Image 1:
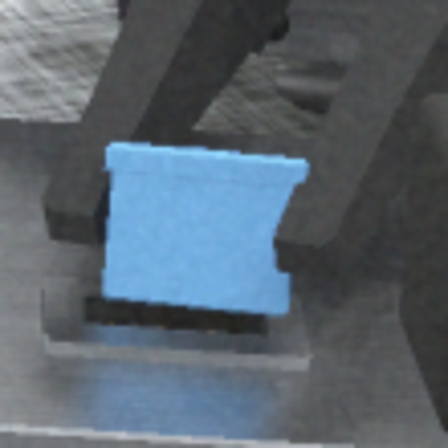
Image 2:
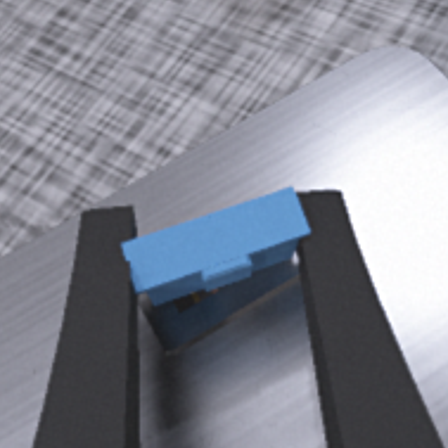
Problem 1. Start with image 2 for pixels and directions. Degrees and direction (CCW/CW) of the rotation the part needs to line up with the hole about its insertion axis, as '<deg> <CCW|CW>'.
12 CCW
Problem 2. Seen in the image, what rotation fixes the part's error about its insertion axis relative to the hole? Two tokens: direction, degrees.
anticlockwise 12
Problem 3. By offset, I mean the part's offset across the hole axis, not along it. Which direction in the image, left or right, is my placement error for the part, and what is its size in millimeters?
Left, 2 mm
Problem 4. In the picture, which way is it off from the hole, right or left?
left
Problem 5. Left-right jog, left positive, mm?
-2 mm
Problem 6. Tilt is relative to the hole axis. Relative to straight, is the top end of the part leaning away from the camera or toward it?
It leans 20 degrees toward the camera.
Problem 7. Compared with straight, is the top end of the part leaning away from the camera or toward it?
Toward
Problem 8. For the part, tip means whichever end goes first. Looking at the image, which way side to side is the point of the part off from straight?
Left
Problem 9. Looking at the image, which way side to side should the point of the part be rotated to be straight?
Right
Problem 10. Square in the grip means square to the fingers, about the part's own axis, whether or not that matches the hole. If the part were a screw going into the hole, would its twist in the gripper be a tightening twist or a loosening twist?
It would be a loosening twist of 14 degrees.
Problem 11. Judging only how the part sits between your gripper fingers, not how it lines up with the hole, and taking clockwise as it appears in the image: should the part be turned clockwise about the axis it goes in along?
Yes
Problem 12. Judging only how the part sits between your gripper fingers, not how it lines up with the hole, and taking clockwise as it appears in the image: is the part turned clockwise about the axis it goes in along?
No
